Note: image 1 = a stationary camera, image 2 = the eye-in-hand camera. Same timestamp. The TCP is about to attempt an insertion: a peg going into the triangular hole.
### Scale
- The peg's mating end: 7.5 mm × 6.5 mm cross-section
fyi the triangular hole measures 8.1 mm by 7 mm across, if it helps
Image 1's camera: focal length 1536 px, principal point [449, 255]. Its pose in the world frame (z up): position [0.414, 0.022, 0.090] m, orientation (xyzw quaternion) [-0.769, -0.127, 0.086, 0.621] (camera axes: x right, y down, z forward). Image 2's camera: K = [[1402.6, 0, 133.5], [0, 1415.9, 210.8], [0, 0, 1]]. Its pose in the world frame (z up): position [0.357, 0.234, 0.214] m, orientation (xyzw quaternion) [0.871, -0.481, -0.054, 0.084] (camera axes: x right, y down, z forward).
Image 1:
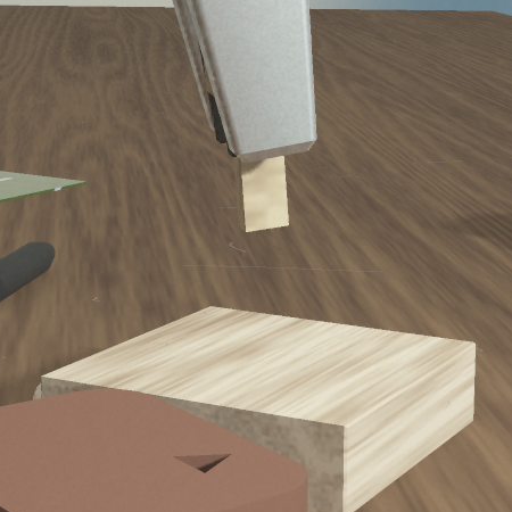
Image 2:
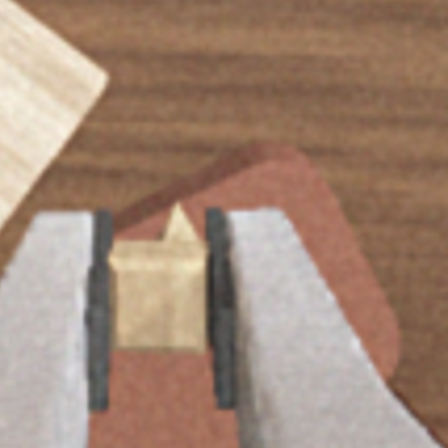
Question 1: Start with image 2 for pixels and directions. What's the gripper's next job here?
Tilt the peg's rear end 6° right and 3° up in the image, pivoting on its leading end. Turn it 26° counterclockwise, as seen from its rear end. Shift the peg 8.6 mm right and 8.5 mm down in the image. Then slide it straight in.
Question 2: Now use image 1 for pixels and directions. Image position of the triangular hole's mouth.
[203, 461]
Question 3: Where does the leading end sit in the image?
[257, 228]
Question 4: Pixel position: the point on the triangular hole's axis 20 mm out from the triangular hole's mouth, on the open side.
[201, 317]
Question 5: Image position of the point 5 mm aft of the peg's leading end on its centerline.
[255, 191]
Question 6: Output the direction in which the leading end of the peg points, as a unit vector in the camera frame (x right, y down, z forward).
[0.05, 0.99, 0.14]
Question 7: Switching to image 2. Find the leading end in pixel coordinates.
[177, 238]
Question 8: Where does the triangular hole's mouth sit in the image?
[233, 251]
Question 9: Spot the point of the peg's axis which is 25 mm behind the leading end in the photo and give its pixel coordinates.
[157, 303]
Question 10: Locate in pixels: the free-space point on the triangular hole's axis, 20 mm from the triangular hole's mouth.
[241, 286]
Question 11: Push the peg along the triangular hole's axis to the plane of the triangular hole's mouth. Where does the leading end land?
[173, 191]
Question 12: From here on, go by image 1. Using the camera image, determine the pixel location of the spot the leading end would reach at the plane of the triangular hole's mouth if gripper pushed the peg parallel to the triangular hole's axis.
[258, 436]
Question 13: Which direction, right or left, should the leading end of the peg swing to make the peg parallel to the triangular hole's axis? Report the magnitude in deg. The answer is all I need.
left, 4°
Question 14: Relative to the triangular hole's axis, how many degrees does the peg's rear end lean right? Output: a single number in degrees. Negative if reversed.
-4
